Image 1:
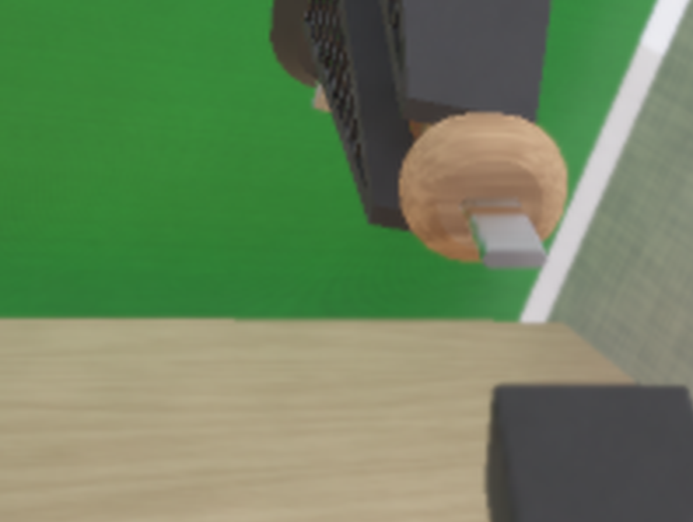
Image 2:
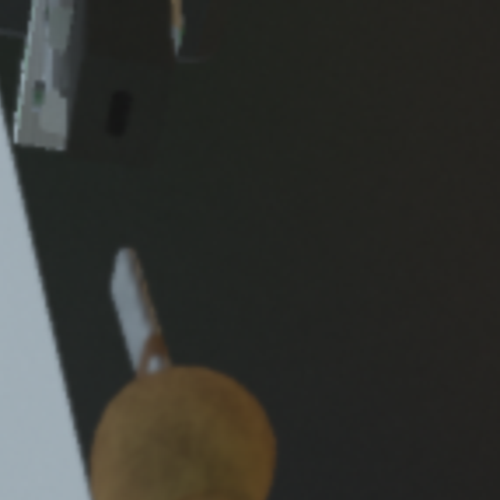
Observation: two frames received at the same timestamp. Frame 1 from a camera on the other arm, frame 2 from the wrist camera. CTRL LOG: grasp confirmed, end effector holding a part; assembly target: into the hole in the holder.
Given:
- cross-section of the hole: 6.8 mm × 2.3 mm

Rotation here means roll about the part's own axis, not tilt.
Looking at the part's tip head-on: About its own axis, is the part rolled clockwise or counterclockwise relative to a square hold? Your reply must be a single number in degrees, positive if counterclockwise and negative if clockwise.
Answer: 13
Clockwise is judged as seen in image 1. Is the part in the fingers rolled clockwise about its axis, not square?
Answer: no
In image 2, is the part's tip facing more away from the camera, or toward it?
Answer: away
